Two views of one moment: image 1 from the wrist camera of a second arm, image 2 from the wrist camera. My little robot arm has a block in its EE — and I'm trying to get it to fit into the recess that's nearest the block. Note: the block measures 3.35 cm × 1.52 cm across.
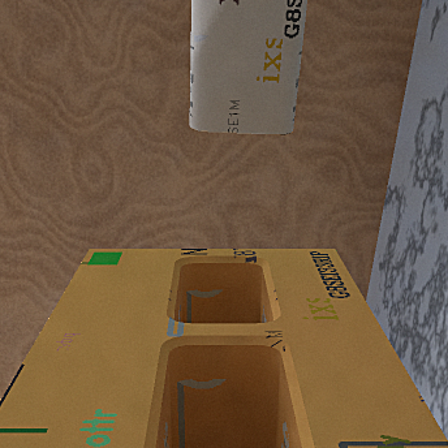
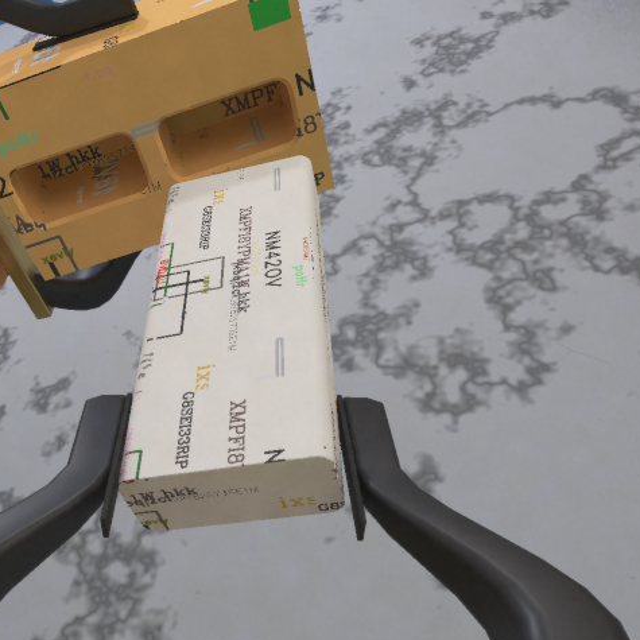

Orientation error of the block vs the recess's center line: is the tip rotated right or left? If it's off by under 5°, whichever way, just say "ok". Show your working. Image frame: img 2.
Tip at (244,198)
50 mm back along its center line: (237,349)
If it were straight, that would be at (278,331)
The difference has a component of 44.1 px left
At about 5.46 px/mm, that's 44.1 / 5.46 = 8.1 mm
Its tail end leans asin(8.1 / 50) = 9° that way, so its tip points right
Answer: right
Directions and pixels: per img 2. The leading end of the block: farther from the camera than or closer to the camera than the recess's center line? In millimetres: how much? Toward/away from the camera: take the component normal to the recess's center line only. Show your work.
Img 2: tip at (244,198), recess at (228,132)
Img 1: tip at (239,103), recess at (222,285)
Let g be the gap along the axis, d the offset away from img 2's camera, and s the offset to the right in img 2
s ≈ -0.4 mm
In img 2 it looks 14.8 mm out along the axis: 0.4 g + 0.92 d = 14.8
In img 1 it looks 29.5 mm out along the axis: 0.95 g - 0.01 d + 0.32 s = 29.5
Solving: g = 31.2 mm, d = 2.5 mm
Answer: 2.5 mm farther
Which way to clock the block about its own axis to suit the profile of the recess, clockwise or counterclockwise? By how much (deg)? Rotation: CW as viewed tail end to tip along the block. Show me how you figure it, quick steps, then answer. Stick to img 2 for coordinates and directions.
Across its tip, its midline runs from (176,213) to (315,183)
Matched to the recess, that would run from (176,214) to (315,182)
So it's rolled about 1° clockwise
Answer: 1° counterclockwise
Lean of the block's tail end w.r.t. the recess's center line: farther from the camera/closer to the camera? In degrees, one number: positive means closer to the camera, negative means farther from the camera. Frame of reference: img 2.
-3
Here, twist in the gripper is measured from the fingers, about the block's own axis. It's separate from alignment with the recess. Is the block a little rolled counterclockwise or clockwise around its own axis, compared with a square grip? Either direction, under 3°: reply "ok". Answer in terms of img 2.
counterclockwise
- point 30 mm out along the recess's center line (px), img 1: (223,111)
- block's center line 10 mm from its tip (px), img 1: (244,34)
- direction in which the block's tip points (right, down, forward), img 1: [-0.04, 0.79, 0.61]
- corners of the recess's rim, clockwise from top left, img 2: (154,123), (285,78), (299,140), (176,182)
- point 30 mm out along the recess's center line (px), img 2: (242,185)
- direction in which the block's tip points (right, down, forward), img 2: [0.04, -0.76, 0.65]
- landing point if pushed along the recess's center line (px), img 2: (229,142)
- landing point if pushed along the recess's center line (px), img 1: (236,286)
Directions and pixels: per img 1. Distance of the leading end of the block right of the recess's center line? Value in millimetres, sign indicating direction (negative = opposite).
2.6
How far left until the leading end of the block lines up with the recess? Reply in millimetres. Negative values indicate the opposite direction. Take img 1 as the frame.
2.6
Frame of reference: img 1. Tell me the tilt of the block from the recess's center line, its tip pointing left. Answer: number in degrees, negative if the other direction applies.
2
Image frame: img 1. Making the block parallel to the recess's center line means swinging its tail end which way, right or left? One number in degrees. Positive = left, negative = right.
2
